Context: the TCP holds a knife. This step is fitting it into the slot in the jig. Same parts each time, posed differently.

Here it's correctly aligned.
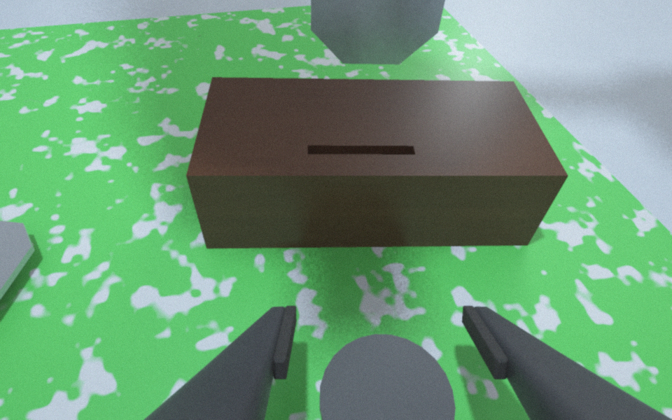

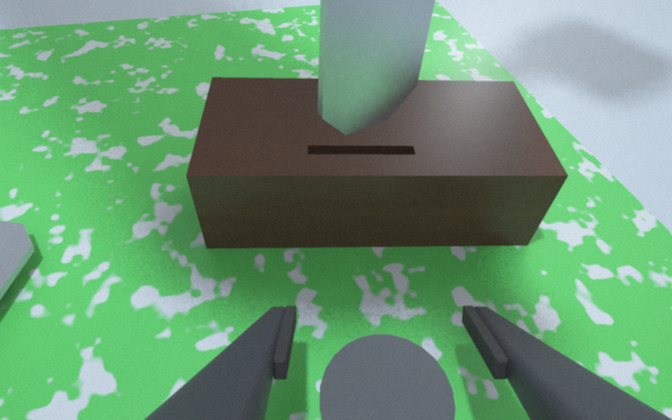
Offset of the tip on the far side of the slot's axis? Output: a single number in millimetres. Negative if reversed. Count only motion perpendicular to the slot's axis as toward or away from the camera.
-3.2
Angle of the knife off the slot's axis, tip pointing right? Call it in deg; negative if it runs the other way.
0
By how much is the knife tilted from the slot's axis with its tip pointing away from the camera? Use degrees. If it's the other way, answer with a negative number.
1
